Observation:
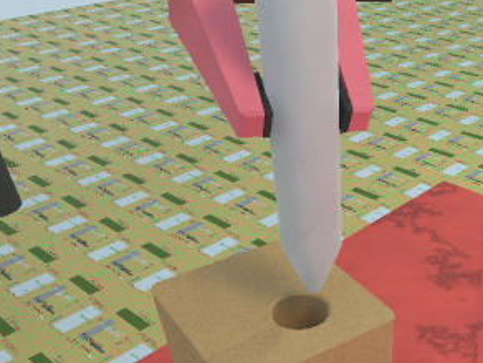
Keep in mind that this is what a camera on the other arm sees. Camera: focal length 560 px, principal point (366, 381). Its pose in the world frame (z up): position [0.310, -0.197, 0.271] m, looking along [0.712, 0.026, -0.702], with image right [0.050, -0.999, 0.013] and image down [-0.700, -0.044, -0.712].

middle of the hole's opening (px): (300, 309)
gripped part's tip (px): (314, 288)
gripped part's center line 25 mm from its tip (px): (310, 221)
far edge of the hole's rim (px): (299, 292)
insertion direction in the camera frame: [-0.01, 0.71, 0.70]
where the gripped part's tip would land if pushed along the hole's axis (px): (315, 304)
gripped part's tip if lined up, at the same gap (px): (298, 293)
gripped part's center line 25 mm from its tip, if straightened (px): (310, 221)

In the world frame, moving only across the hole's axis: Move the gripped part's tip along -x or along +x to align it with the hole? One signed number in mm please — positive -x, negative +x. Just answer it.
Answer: 3.3

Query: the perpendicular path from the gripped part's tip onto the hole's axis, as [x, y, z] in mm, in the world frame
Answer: [-3.3, 4.8, 0.0]

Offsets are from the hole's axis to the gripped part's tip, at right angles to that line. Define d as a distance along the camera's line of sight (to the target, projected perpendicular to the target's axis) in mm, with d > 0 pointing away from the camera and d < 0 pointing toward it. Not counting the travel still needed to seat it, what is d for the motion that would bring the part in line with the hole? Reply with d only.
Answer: -2.4

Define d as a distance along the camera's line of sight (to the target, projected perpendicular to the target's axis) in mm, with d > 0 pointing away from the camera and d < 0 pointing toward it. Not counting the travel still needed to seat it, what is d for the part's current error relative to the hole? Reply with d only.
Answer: 2.4

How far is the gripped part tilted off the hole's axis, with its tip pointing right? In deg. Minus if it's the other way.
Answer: 0

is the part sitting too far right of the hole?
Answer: yes

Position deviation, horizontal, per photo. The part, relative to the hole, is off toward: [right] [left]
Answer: Right

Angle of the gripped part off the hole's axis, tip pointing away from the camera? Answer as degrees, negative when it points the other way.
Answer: 0

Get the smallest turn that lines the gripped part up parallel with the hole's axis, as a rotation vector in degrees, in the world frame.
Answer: [0, 0, 0]

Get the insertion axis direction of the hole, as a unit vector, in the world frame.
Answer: [0.00, 0.00, -1.00]
